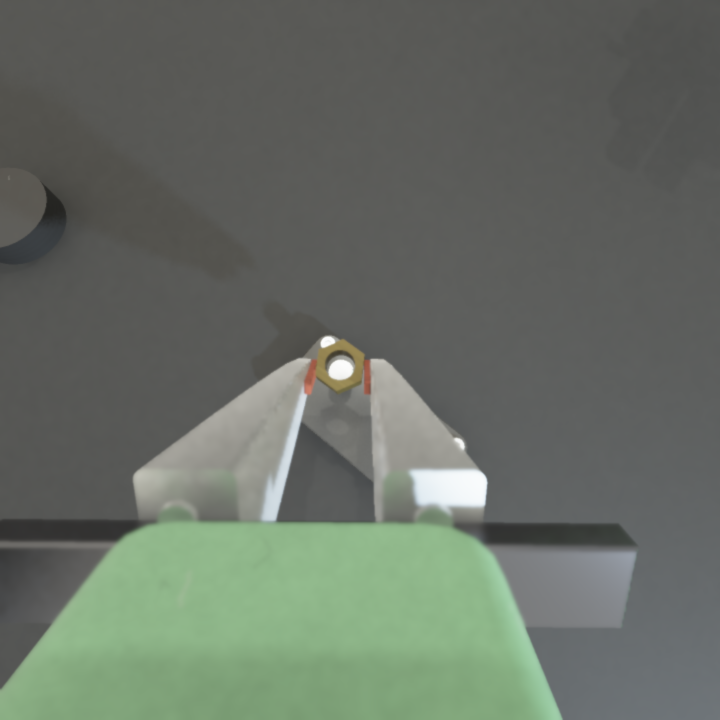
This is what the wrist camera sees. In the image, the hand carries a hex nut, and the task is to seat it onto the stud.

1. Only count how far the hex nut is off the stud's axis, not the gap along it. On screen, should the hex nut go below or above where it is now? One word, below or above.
above
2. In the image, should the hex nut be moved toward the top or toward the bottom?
Top
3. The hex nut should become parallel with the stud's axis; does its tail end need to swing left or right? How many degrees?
0°
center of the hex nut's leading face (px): (341, 369)
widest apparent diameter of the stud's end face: 24 px
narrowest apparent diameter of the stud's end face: 23 px
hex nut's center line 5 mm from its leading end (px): (340, 366)
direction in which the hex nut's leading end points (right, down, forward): [0.01, 0.22, 0.98]
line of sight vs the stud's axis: 14°
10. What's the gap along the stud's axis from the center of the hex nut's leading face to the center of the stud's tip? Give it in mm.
Hard to tell when looking along the axis: probably 8 to 27 mm. A look from the side would help.
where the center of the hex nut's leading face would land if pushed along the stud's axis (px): (342, 381)
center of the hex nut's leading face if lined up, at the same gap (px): (338, 357)
